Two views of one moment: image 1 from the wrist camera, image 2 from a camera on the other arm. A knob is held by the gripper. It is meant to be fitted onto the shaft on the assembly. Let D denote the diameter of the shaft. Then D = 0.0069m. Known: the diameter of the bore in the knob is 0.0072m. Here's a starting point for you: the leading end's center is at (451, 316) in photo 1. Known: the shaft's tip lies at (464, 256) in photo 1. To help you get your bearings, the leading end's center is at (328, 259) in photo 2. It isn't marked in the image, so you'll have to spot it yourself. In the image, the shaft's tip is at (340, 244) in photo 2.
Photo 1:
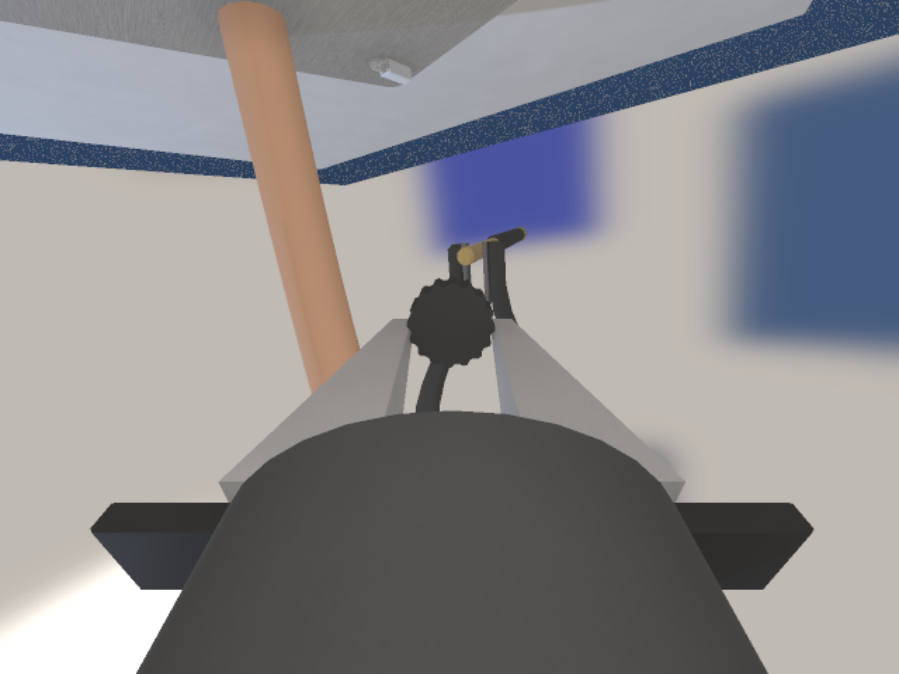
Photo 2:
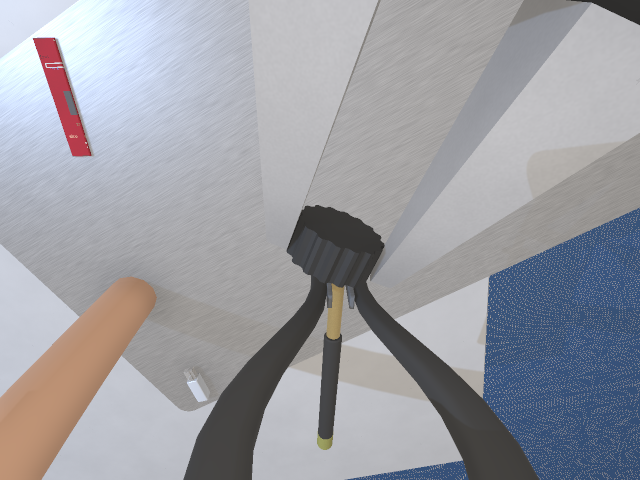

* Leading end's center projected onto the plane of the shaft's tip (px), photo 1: (455, 313)
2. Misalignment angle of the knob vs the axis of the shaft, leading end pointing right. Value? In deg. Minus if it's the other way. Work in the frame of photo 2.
-18
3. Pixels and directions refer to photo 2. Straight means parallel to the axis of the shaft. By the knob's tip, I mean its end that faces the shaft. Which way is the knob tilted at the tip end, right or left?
Left
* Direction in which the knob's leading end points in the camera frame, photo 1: [0.00, -0.31, 0.95]
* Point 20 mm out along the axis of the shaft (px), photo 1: (448, 263)
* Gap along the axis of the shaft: 5.1 mm
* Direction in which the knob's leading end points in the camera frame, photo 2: [-0.35, 0.83, 0.43]
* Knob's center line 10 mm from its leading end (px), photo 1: (451, 323)
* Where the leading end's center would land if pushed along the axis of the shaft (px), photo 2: (327, 271)
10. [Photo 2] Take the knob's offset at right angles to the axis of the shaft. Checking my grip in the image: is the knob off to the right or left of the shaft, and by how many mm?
Left, 4.4 mm
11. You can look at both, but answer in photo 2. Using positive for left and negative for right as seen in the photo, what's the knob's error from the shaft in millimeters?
+4.4 mm
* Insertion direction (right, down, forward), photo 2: [-0.04, 0.90, 0.44]
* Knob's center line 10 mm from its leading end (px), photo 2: (338, 236)
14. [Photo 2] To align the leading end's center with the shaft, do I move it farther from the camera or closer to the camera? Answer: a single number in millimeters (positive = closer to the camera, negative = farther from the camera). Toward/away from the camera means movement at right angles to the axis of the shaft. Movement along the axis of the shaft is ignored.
-22.8
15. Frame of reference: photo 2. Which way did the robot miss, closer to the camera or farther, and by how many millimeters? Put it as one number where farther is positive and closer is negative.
-22.8 mm
